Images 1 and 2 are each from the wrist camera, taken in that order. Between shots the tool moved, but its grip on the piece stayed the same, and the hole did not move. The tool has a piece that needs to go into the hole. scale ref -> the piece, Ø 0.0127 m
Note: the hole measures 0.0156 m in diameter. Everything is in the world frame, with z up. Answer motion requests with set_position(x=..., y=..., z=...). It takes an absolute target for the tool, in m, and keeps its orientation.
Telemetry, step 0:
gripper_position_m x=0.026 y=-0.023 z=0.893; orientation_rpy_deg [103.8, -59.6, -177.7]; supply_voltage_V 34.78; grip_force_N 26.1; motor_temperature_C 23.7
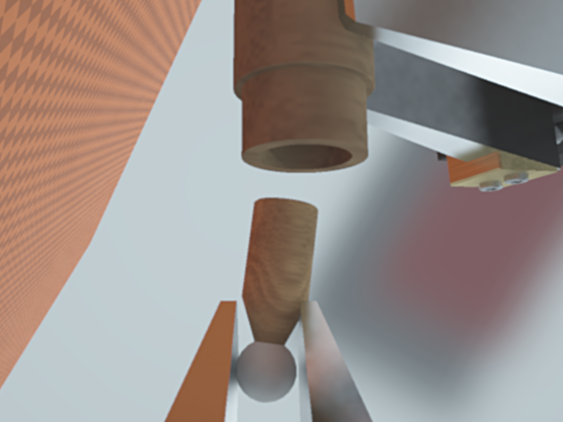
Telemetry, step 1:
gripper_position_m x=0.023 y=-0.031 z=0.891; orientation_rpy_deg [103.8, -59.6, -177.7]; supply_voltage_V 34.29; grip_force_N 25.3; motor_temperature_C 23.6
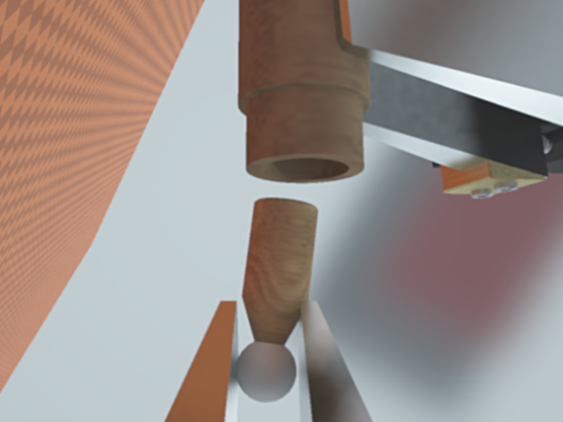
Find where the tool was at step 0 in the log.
x=0.026 y=-0.023 z=0.893
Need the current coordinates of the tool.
x=0.023 y=-0.031 z=0.891
